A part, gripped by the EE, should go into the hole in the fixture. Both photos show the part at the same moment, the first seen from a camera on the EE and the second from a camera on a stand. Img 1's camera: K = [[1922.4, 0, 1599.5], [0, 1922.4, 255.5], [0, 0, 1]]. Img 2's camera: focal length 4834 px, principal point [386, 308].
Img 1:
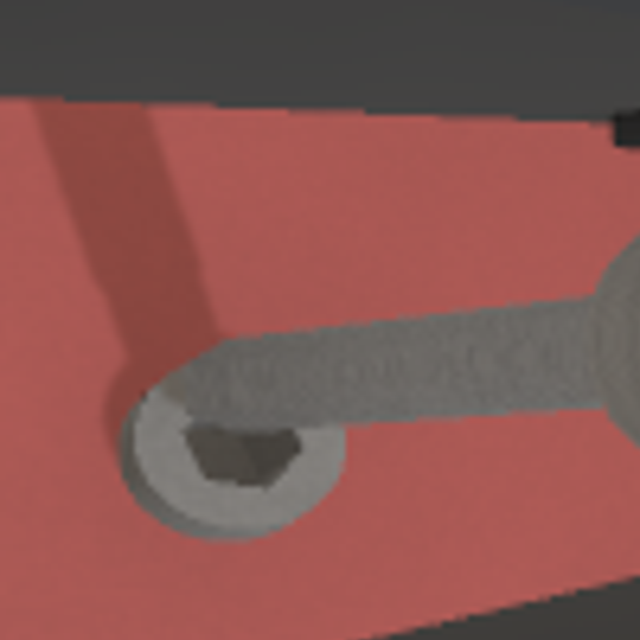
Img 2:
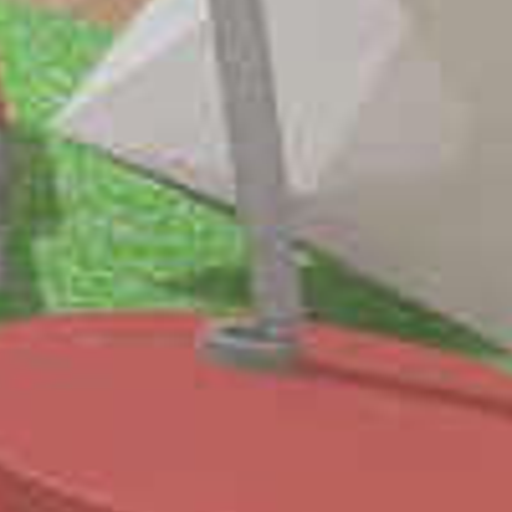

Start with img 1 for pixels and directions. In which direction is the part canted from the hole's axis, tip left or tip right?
left

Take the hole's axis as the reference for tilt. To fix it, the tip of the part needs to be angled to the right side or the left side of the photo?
It needs to be angled to the right side.

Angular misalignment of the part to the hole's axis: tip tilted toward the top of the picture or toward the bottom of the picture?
up

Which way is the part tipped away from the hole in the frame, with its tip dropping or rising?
rising

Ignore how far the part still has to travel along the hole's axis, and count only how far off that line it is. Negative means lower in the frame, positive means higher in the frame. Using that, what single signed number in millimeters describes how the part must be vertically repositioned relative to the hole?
-2.3 mm
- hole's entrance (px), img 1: [244, 440]
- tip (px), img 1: [228, 386]
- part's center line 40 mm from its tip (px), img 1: [587, 352]
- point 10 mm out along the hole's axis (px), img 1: [305, 394]
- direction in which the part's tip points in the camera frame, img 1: [-0.86, 0.08, 0.51]
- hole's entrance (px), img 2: [249, 334]
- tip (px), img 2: [280, 321]
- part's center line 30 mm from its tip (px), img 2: [246, 77]
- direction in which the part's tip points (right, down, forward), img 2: [0.13, 0.96, 0.25]
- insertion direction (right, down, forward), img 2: [-0.15, 0.95, 0.27]
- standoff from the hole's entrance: 2.0 mm
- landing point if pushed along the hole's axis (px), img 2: [277, 338]
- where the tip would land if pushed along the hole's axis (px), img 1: [216, 395]

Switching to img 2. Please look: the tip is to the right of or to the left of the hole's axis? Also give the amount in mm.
right, 3.4 mm

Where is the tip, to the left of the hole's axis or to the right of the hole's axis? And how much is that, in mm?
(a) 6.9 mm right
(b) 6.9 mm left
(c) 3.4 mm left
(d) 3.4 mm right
d
